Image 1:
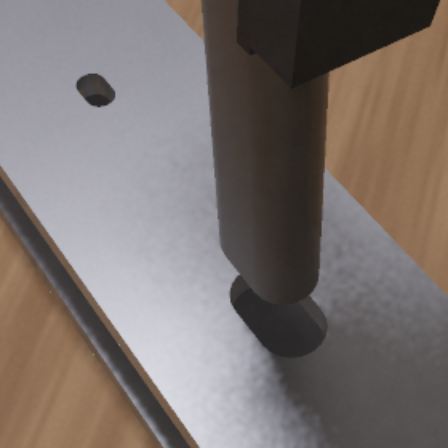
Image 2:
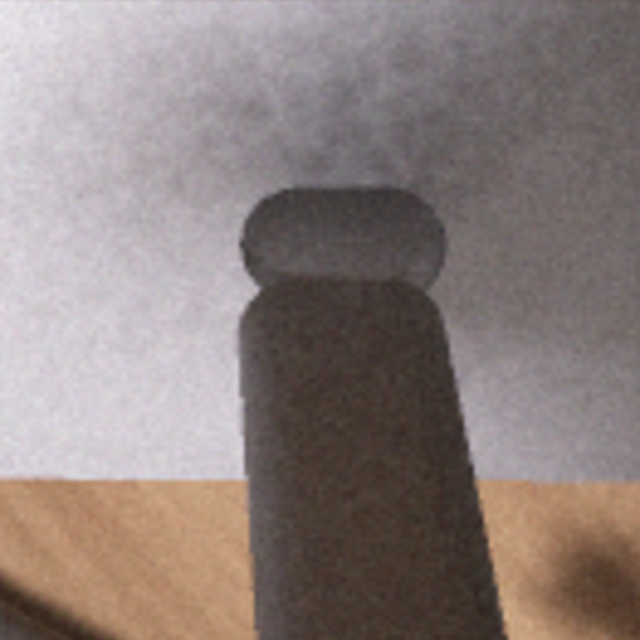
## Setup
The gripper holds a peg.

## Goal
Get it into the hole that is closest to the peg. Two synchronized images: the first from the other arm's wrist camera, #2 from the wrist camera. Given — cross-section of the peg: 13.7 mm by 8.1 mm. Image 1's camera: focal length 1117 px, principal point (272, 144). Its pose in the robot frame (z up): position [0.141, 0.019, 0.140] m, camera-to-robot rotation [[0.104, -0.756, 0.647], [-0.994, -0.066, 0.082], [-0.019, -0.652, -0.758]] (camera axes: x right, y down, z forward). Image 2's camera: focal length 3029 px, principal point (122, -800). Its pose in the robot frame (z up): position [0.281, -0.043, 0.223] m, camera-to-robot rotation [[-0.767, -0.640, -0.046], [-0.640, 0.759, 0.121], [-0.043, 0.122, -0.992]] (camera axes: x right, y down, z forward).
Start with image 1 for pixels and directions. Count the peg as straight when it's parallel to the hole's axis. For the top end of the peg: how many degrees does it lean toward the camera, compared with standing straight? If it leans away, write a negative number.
+2°
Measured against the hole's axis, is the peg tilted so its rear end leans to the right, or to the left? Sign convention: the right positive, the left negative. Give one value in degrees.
1
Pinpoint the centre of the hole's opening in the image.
(277, 309)
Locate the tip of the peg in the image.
(268, 260)
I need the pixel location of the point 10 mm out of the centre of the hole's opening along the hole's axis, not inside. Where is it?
(276, 262)
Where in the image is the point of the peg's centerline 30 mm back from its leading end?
(266, 86)
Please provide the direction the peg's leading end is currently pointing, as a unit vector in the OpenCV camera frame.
[0.01, 0.62, 0.78]
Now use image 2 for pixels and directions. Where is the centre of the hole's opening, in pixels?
(343, 245)
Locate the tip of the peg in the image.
(340, 329)
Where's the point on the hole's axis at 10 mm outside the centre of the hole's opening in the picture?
(347, 316)
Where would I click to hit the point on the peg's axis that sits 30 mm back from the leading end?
(375, 597)
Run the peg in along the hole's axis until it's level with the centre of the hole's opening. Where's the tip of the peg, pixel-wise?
(336, 255)
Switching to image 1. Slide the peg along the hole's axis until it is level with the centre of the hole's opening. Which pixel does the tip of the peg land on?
(270, 309)
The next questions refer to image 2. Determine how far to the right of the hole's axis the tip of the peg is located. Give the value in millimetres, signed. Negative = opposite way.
-0.5
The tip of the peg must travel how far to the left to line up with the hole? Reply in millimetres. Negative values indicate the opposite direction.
-0.5
